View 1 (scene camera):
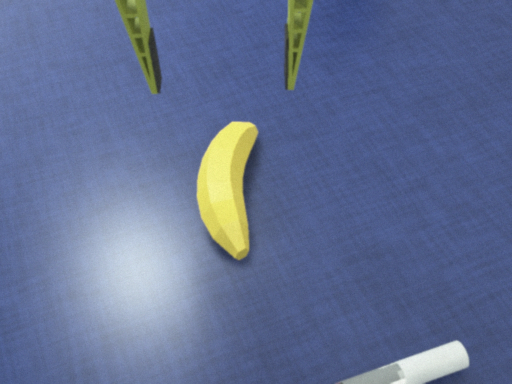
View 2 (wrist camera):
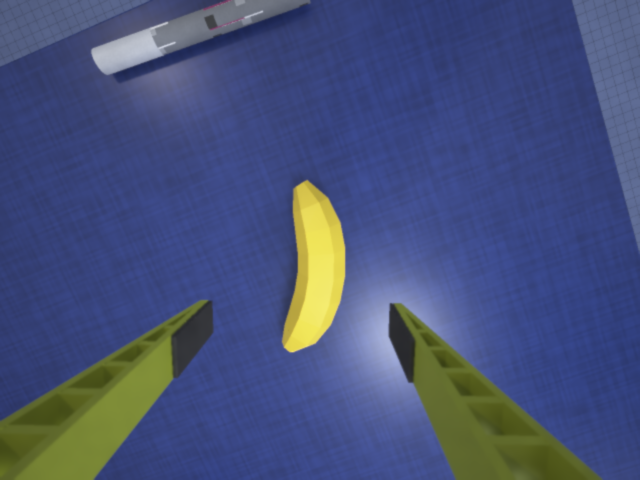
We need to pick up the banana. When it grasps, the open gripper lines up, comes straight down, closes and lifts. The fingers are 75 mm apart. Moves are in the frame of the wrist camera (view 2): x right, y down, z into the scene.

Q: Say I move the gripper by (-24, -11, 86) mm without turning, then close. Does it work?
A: No
